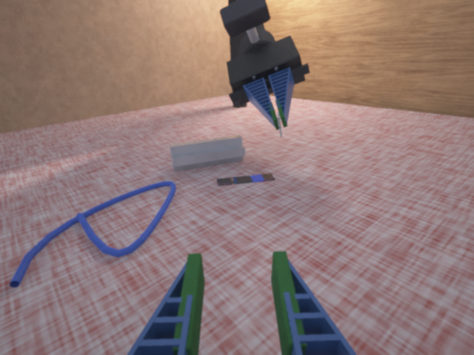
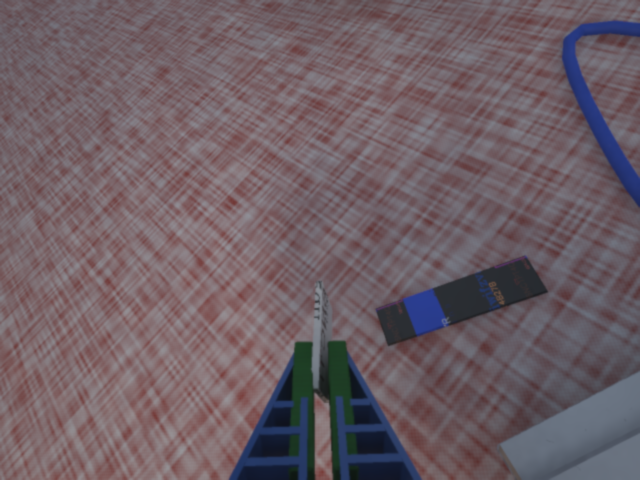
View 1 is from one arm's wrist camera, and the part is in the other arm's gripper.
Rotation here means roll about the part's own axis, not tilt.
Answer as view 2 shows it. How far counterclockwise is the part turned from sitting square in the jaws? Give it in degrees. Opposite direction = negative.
+9
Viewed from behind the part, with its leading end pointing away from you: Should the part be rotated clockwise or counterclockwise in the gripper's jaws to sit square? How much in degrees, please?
9° clockwise
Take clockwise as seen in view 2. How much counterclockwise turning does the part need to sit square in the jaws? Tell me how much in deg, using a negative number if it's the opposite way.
-9
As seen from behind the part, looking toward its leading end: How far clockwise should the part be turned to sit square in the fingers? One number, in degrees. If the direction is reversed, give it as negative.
+9
